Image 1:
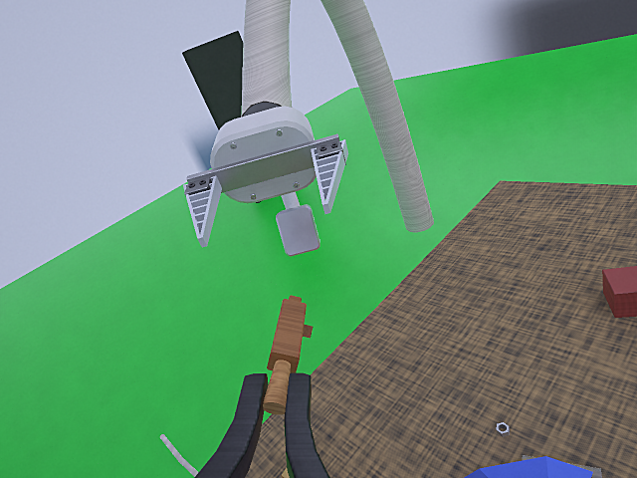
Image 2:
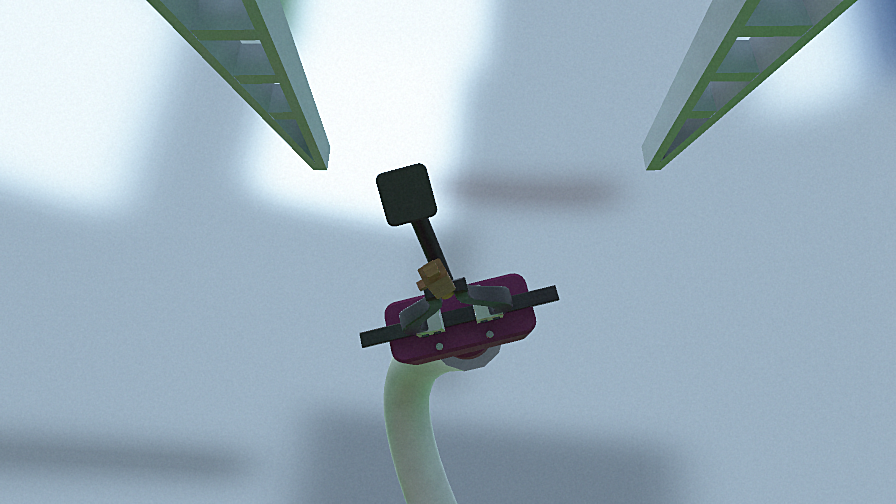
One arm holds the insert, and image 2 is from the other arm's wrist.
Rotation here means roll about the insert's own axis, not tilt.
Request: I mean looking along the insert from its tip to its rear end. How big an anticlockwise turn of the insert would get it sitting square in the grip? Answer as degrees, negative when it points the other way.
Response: -14.7
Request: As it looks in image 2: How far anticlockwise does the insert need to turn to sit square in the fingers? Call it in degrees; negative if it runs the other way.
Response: -14.7
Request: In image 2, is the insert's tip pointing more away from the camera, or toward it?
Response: toward
